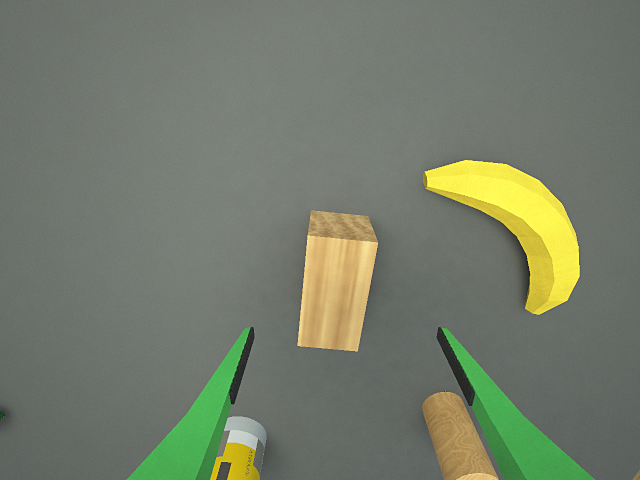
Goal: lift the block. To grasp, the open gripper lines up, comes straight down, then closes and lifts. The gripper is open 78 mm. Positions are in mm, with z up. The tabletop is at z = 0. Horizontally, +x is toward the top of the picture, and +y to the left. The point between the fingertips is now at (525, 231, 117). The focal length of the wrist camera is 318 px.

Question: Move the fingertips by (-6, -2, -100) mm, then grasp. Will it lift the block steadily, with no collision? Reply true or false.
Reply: true

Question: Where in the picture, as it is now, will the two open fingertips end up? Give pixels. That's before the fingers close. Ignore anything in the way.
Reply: (285, 248) and (393, 247)

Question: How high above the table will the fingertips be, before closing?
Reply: 17 mm
